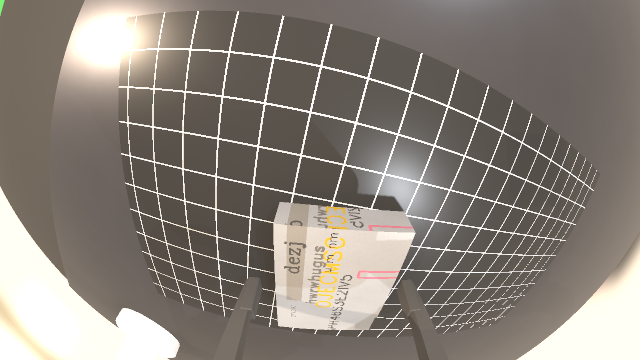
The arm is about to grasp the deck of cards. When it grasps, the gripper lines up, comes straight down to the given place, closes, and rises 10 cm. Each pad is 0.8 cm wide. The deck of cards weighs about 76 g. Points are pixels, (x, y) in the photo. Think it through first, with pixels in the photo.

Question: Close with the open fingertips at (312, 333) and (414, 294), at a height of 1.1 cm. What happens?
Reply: Way in: clear.
The fingers overlap it by 0.7 cm from their tips.
They meet a corner or a slope.
That's too steep for friction to hold.
Answer: It slips out as the fingers close.
